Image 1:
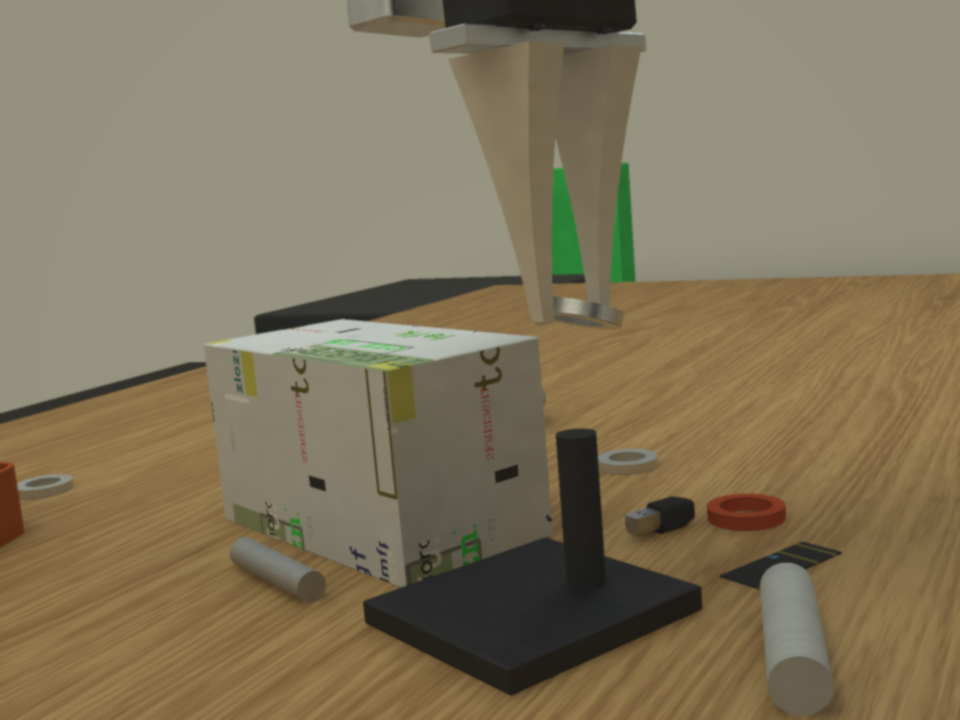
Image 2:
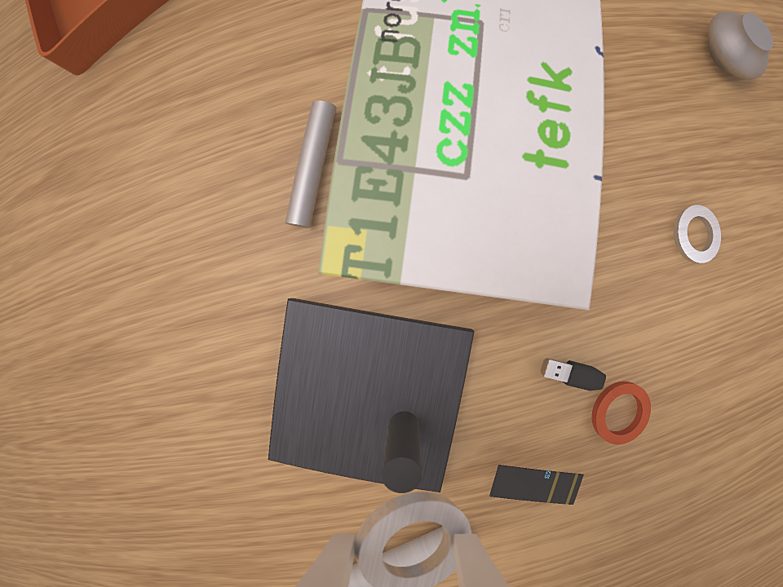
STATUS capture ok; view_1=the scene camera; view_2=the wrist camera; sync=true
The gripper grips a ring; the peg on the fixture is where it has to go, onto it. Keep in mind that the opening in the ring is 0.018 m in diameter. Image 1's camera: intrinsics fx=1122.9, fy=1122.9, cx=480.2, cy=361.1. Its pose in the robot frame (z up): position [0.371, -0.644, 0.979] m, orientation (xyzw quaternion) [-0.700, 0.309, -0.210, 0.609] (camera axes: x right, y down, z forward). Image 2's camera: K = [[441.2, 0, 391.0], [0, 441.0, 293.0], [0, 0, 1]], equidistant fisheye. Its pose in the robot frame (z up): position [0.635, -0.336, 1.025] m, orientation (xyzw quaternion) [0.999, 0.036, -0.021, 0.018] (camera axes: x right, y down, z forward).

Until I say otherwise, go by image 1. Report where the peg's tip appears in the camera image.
(575, 433)

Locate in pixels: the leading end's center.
(577, 320)

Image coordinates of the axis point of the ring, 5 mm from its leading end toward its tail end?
(579, 305)

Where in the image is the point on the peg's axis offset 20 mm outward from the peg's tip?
(571, 373)

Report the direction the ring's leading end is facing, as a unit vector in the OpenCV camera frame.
[-0.18, 0.98, -0.06]

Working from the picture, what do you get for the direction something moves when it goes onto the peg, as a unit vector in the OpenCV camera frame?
[0.08, 0.98, 0.17]

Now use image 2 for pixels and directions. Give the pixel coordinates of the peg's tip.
(401, 475)

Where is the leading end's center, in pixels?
(410, 540)

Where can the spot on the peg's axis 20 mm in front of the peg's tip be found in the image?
(400, 504)

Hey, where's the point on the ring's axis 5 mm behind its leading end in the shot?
(417, 550)

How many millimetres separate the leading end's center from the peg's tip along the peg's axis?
36.9 mm

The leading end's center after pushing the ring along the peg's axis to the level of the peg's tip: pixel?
(410, 479)

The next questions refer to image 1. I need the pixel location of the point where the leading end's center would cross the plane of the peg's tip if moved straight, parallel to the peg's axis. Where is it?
(584, 431)

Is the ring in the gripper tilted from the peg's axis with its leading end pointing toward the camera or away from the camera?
Toward

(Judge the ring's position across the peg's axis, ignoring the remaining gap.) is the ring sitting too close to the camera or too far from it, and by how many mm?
too far from the camera, 1.6 mm
